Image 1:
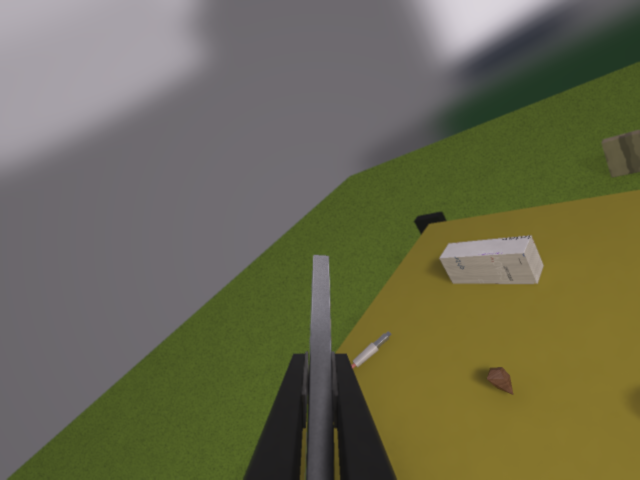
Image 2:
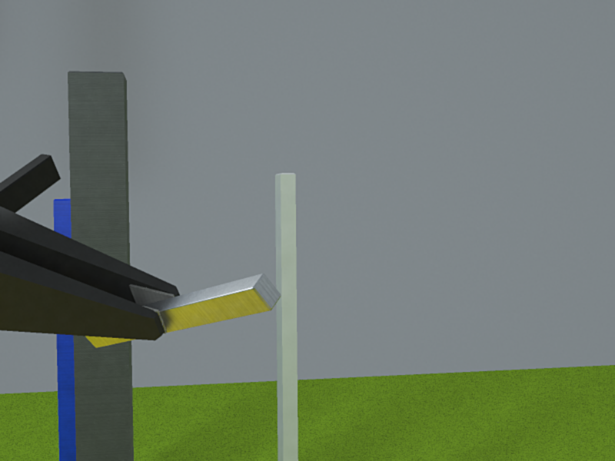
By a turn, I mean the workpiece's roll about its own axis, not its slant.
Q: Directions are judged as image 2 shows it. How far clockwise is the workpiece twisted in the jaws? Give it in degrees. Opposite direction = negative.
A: -4.5
